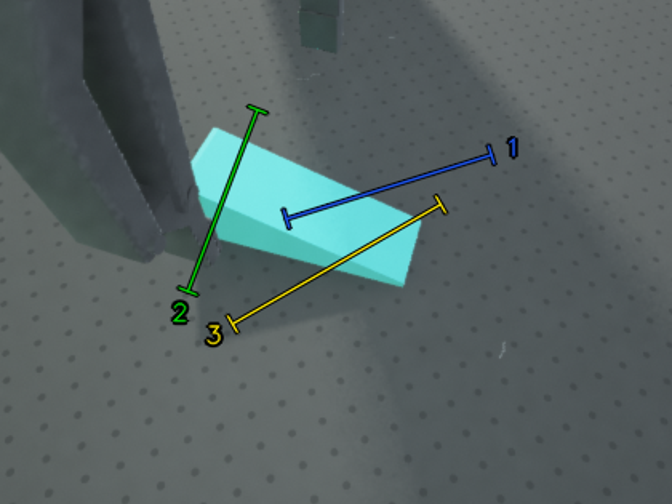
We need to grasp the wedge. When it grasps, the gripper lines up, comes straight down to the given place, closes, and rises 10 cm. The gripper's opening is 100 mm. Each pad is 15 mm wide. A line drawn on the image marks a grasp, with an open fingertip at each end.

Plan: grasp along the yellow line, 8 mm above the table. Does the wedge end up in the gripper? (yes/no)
no
